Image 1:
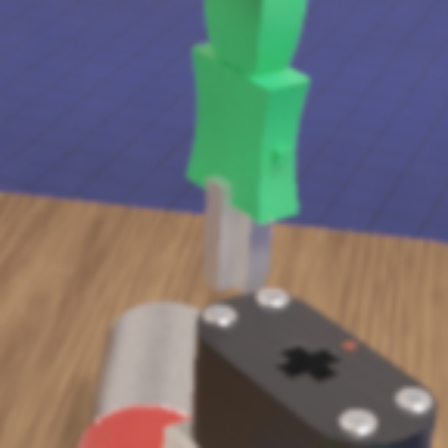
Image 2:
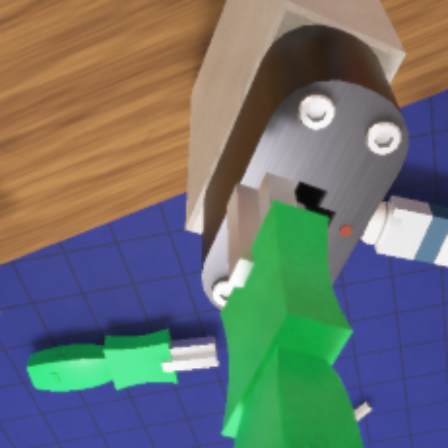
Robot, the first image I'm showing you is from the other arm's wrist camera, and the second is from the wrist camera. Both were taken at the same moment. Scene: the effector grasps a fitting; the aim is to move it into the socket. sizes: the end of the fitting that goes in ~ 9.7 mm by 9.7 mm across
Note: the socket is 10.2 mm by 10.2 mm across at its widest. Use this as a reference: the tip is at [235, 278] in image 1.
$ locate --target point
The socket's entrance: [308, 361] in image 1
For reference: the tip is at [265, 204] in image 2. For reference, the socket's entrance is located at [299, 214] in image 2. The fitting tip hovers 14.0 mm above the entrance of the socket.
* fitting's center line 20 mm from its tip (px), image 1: [243, 155]
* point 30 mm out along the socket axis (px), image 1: [327, 186]
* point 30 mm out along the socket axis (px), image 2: [319, 342]
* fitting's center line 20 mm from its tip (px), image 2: [275, 298]
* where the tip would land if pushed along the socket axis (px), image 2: [260, 153]
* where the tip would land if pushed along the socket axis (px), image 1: [230, 356]
